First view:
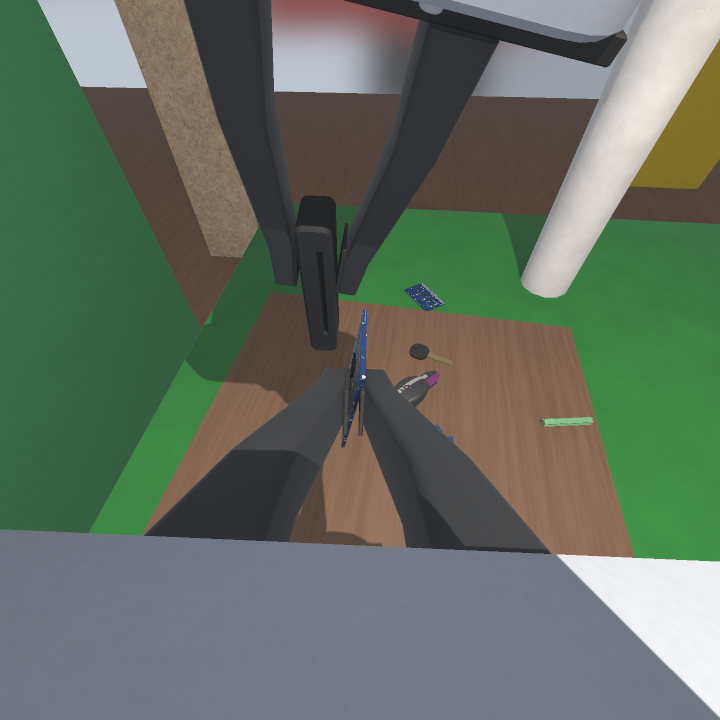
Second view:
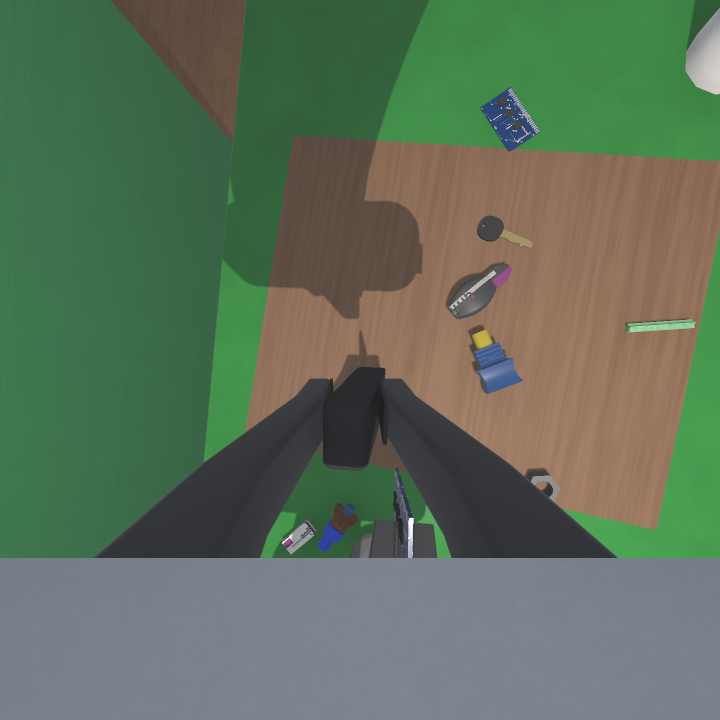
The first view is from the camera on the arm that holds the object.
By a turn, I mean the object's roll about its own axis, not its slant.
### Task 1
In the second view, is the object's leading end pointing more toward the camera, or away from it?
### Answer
toward
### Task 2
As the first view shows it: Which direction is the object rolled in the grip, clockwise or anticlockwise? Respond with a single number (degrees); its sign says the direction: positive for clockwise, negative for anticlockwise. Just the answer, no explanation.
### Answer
7
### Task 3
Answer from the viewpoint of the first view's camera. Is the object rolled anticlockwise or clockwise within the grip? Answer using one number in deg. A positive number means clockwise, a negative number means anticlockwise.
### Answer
7
